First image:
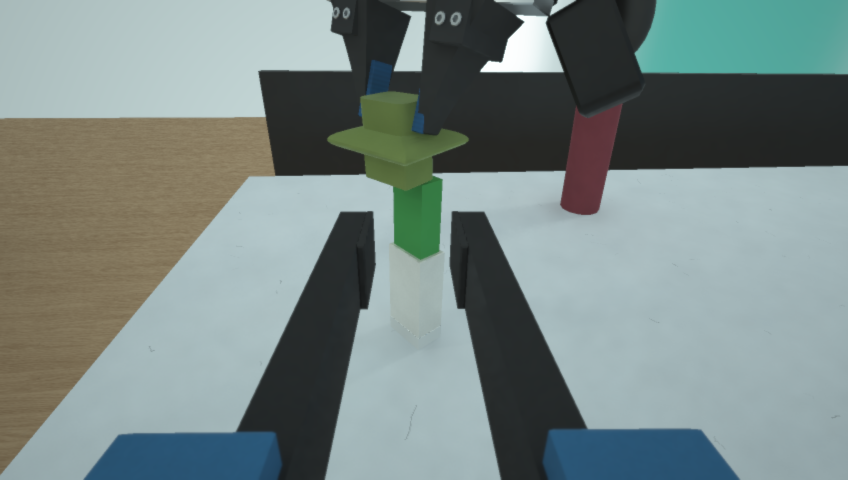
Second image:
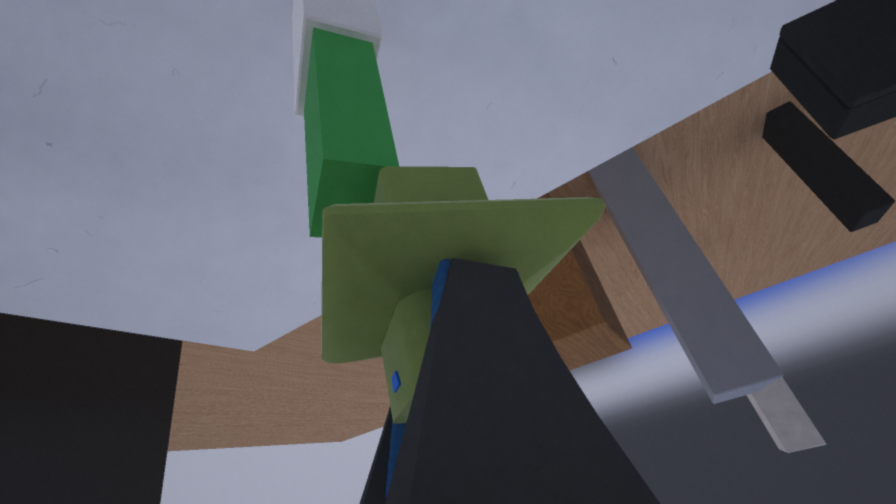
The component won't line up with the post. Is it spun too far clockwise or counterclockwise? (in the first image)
It's spun 7° too far counterclockwise.
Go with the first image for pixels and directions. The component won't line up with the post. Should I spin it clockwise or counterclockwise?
Spin it 7° clockwise.
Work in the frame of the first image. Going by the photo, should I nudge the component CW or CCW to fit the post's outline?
Nudge it 7° CW.
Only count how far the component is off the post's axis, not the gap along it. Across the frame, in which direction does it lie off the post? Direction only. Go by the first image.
left
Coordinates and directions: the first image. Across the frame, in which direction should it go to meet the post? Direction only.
right
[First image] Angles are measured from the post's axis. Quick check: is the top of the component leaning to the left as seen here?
Yes.
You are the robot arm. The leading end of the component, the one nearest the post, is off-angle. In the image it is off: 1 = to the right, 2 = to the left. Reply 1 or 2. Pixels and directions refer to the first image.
1
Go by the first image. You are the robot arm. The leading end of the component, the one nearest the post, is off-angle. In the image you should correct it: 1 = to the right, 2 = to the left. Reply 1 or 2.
2
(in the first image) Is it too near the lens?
Yes
